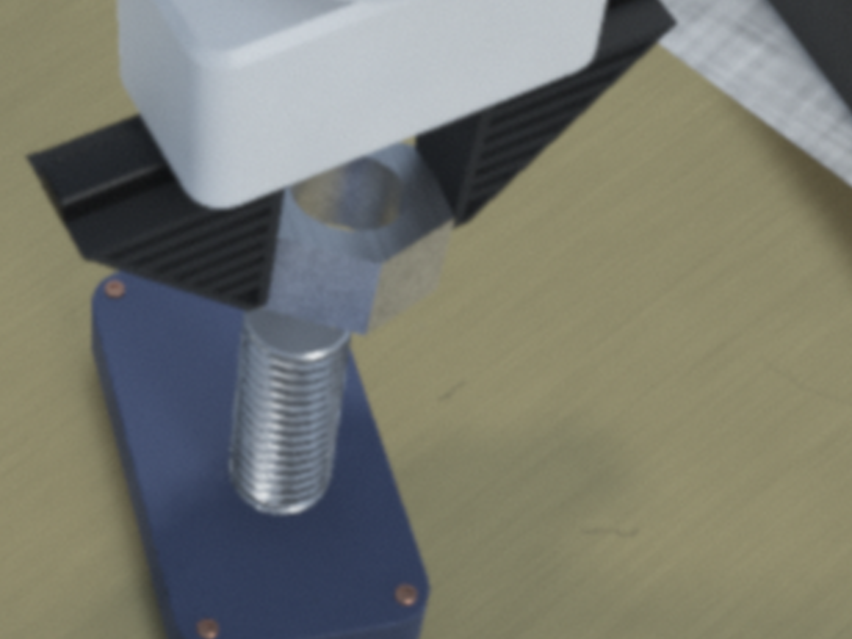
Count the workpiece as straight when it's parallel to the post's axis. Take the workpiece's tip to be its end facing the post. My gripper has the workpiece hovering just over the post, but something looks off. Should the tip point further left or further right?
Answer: Further right.
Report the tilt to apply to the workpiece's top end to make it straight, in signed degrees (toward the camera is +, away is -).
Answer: +9°
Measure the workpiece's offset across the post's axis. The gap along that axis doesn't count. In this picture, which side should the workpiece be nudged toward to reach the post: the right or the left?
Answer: It should be nudged toward the left.
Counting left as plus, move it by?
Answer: 5 mm
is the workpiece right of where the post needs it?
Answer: yes
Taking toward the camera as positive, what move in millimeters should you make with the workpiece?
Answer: 3 mm
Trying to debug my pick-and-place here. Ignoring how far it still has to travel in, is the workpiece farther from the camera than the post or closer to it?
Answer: Farther
